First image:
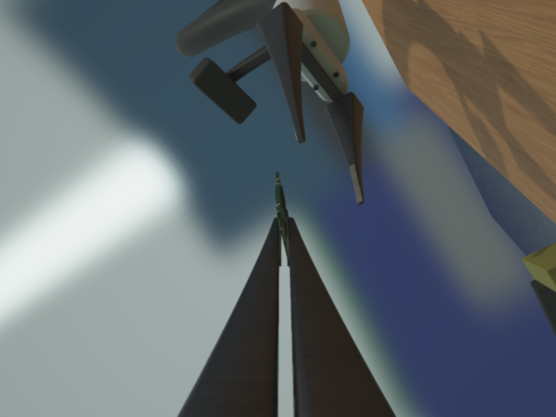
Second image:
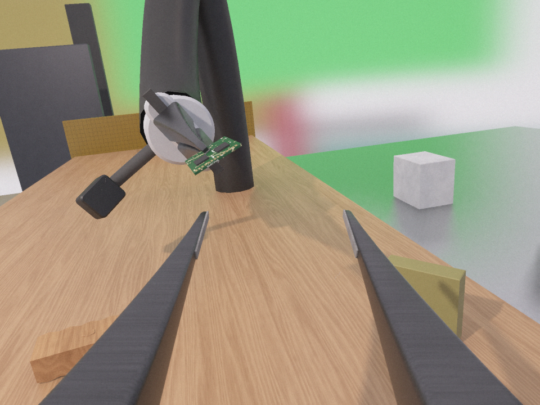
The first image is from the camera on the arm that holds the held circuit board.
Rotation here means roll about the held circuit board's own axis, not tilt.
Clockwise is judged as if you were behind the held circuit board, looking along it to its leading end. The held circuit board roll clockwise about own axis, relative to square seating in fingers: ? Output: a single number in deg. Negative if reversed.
-10
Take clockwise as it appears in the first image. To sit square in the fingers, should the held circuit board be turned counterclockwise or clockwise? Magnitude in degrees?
10 degrees clockwise
